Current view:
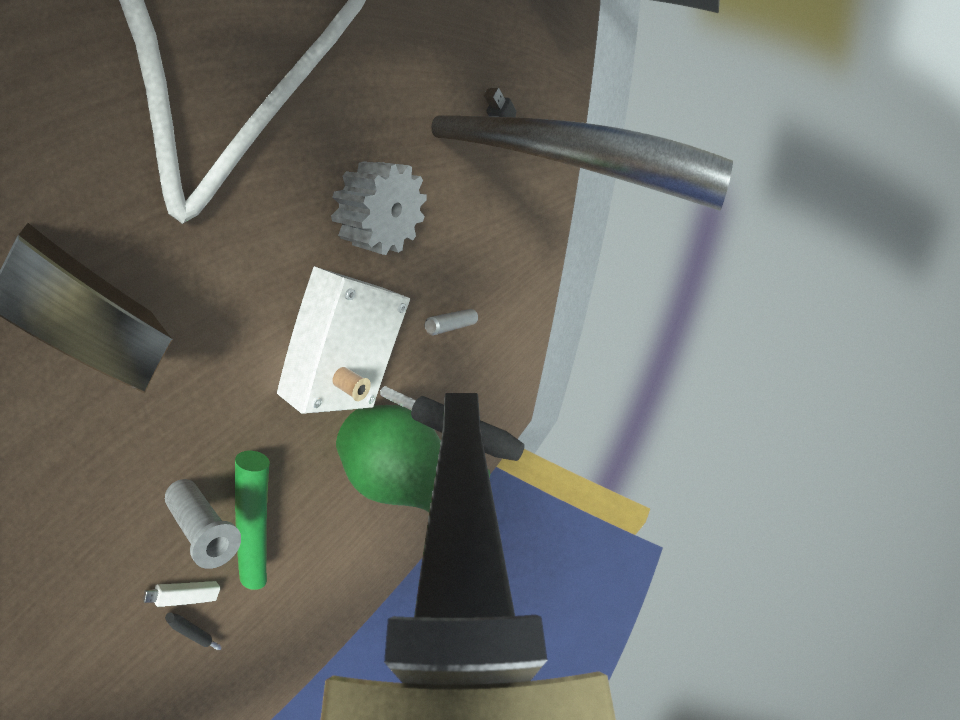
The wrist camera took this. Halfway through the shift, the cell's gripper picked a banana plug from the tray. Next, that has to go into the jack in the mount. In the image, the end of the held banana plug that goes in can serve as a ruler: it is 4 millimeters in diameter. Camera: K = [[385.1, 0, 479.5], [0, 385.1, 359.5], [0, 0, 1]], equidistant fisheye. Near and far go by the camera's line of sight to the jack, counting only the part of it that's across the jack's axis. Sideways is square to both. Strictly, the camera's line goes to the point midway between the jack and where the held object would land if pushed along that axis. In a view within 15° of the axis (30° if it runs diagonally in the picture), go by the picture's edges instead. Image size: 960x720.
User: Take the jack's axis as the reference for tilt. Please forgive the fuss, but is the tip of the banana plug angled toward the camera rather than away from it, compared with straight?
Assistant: No

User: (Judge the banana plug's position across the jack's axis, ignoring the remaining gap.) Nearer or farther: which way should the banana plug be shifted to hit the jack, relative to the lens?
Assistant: Farther

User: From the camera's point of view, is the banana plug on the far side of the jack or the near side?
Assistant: The near side

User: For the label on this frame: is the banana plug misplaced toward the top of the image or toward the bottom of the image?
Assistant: Top

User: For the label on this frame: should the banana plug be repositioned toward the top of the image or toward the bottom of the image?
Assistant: Bottom

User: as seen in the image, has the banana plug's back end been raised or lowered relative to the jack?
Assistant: it's been raised.

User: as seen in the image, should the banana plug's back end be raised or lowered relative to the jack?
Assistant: it should be lowered.

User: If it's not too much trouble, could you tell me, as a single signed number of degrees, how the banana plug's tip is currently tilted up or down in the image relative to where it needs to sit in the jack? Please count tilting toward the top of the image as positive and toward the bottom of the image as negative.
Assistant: -4°
